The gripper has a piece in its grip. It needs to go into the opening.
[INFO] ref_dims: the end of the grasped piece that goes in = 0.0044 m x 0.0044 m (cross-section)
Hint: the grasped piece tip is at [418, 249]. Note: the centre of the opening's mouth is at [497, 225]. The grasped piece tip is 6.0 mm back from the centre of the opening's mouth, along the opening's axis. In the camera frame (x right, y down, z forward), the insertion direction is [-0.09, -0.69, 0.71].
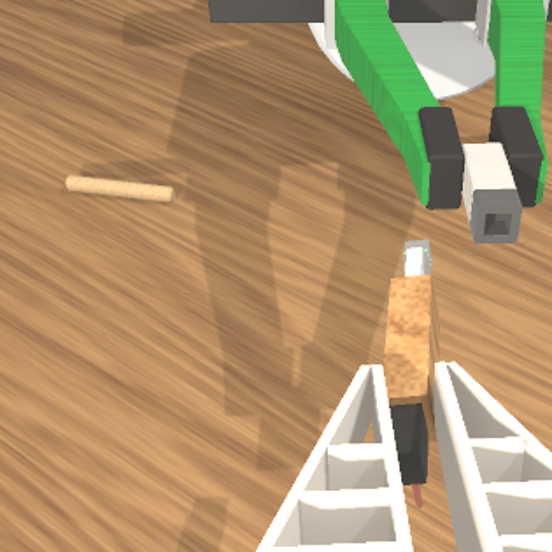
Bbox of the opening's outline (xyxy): [483, 213, 512, 235]
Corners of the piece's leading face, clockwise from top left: [405, 241], [428, 238], [431, 257], [408, 259]
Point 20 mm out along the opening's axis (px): [516, 289]
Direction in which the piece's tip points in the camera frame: [0.05, -0.70, 0.71]
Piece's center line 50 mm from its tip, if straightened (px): [452, 447]
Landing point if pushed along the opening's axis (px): [415, 231]
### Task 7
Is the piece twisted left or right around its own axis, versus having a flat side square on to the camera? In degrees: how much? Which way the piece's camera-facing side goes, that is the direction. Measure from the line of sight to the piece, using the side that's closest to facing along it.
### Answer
Left, 11°
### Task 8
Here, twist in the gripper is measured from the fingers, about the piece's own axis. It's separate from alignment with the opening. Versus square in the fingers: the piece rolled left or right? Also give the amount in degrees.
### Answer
Left, 12°
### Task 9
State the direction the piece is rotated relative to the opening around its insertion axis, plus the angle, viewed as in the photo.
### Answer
counterclockwise, 11°
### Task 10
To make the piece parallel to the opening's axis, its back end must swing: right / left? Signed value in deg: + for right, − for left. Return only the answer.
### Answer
8
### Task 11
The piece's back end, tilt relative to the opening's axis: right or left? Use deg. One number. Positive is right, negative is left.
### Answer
-8
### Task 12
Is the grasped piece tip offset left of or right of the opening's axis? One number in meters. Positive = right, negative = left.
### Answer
-0.0158
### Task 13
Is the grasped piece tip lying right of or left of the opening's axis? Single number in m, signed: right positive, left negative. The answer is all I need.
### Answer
-0.0158
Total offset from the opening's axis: 0.0161 m
